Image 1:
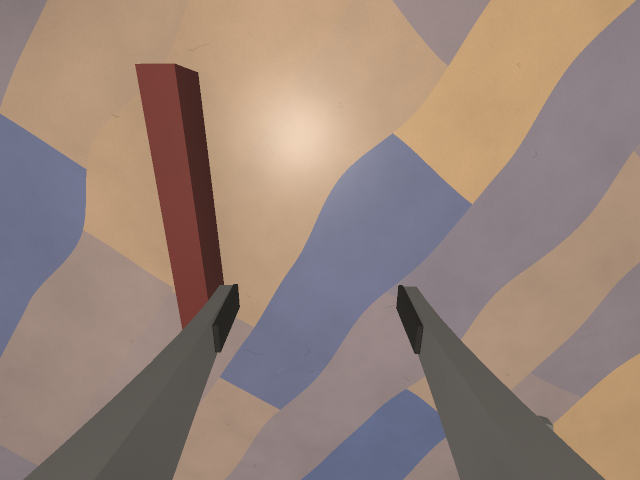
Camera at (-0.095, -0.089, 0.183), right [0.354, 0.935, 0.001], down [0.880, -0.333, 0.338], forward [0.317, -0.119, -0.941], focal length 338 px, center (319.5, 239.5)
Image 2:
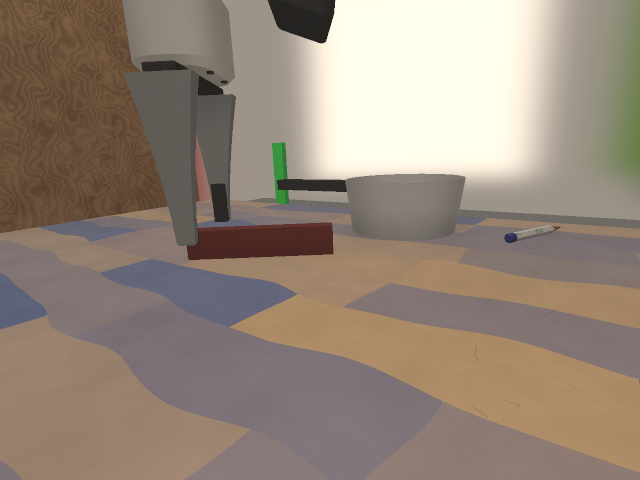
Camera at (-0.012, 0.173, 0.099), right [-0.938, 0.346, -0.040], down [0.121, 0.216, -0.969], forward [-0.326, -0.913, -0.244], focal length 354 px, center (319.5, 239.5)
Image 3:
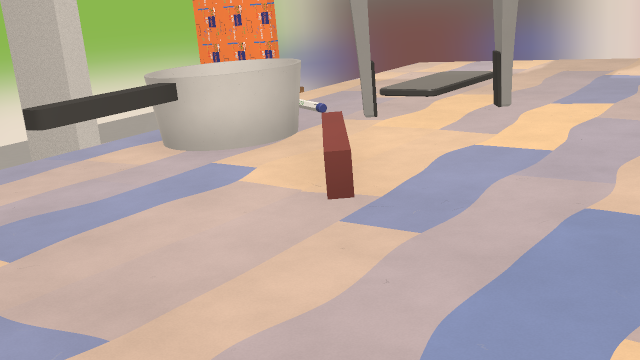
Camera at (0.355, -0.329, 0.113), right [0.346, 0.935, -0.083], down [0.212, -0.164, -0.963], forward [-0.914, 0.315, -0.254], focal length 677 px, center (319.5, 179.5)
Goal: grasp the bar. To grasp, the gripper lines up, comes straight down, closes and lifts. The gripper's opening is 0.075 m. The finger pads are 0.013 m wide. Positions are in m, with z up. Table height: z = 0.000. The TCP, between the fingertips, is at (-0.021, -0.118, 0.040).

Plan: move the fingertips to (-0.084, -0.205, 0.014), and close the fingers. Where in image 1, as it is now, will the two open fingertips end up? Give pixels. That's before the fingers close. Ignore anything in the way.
(47, 222) and (191, 223)

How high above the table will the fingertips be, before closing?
0.014 m

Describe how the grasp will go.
A finger hits the bar on the way in.

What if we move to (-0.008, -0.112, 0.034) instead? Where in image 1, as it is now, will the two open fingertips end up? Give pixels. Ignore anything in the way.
(264, 308) and (413, 309)

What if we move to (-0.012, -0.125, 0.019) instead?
(243, 294) and (380, 295)

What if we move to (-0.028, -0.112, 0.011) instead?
(255, 256) and (392, 257)

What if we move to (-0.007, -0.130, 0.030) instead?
(234, 315) and (377, 316)

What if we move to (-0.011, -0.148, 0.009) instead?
(212, 299) and (341, 300)

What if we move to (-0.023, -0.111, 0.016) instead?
(259, 265) and (399, 266)
